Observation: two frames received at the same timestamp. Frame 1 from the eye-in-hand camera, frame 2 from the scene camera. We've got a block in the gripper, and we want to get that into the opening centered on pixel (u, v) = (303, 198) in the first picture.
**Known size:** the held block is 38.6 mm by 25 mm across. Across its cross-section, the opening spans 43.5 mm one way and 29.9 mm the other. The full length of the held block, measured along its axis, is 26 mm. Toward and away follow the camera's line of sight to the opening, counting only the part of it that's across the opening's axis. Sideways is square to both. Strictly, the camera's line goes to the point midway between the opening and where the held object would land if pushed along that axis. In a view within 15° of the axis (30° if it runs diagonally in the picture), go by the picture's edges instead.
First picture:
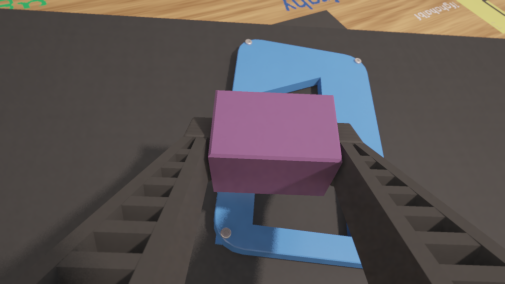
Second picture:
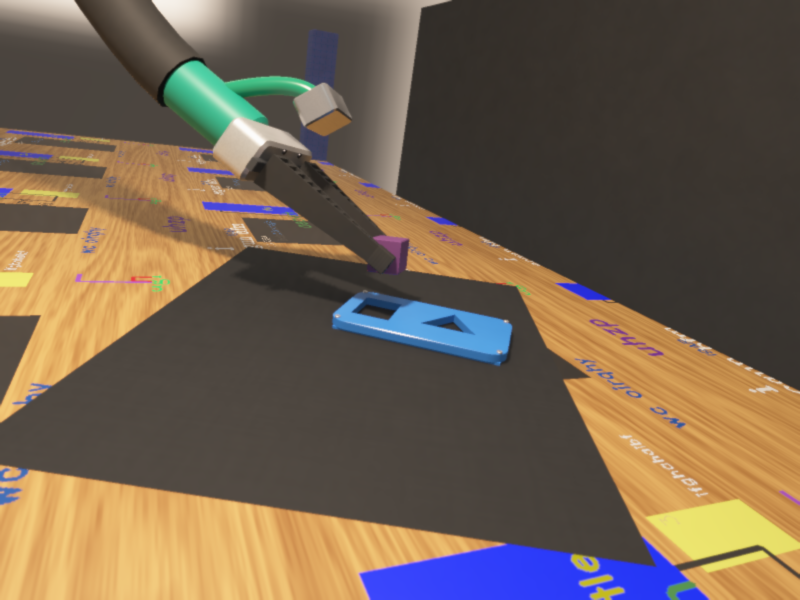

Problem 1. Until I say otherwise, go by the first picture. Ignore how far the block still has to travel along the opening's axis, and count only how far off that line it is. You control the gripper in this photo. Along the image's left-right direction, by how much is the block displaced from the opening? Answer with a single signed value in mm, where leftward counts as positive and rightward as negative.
+18.6 mm
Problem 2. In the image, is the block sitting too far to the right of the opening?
No
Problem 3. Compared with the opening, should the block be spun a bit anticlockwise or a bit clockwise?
clockwise
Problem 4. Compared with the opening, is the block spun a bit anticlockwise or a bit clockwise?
anticlockwise
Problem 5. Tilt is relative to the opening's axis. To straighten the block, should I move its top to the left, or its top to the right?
Top to the right
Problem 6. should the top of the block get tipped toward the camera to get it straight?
no
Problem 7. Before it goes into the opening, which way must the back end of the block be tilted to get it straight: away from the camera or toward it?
The back end must be tilted 6° away from the camera.
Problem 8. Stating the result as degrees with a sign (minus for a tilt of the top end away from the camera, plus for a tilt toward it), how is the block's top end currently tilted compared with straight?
+6°
